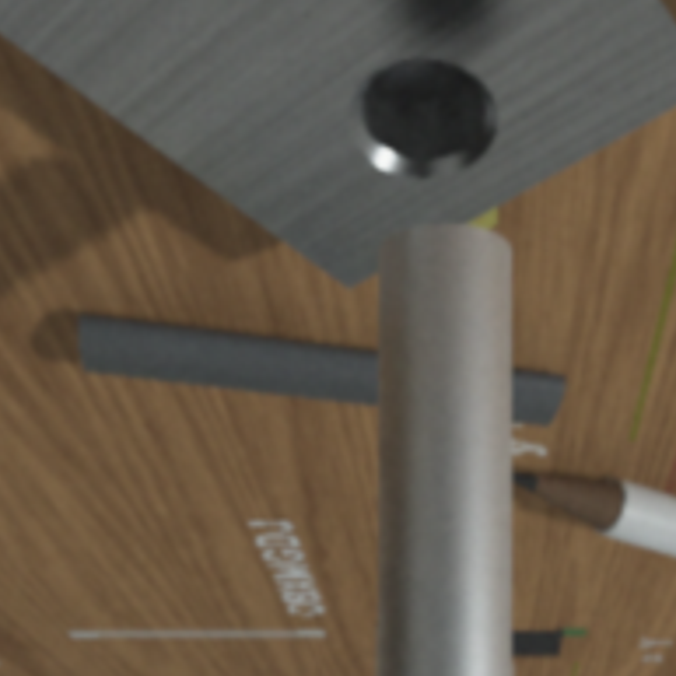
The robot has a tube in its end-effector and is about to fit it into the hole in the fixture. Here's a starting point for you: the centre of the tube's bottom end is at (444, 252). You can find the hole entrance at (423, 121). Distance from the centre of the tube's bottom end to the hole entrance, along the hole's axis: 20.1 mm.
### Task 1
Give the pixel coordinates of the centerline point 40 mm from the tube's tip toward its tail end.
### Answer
(444, 602)

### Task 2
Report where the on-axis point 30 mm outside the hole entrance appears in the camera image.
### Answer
(419, 329)

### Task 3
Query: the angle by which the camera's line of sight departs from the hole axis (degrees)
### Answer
44°

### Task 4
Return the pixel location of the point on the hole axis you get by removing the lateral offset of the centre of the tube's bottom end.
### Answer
(421, 257)

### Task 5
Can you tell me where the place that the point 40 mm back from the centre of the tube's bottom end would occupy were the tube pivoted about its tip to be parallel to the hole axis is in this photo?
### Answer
(442, 575)

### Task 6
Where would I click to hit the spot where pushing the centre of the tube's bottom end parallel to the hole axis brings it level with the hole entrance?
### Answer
(445, 116)

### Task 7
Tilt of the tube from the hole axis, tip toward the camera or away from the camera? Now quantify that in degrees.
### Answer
Toward, 17°

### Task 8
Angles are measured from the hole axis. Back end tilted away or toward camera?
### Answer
away

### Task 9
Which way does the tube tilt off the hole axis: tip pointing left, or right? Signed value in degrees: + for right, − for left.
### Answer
-1

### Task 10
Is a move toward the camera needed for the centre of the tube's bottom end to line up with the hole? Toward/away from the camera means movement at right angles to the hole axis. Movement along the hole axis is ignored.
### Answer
No

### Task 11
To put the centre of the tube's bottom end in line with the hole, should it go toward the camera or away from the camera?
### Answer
Away
